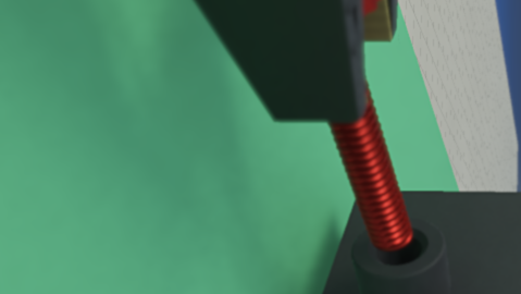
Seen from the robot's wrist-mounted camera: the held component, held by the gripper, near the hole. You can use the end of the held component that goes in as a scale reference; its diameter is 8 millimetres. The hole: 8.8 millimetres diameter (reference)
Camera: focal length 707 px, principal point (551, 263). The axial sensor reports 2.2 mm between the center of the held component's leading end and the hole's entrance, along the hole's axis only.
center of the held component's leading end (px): (392, 237)
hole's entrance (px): (398, 245)
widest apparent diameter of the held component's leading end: 42 px
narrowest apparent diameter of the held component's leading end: 29 px
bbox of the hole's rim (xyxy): [374, 230, 421, 260]
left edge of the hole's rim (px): (374, 249)
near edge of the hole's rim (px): (401, 260)
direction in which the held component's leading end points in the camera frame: [0.06, 0.65, 0.75]
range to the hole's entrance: 13.7 cm
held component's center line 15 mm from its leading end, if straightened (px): (379, 170)
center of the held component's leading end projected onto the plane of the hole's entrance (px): (393, 246)
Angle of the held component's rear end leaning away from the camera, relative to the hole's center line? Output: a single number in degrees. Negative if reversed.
-5.4
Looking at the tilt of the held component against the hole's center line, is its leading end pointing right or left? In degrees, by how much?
5.4° right
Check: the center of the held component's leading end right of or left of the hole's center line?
left
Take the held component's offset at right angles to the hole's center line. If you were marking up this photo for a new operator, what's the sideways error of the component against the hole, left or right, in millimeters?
Left, 0.8 mm
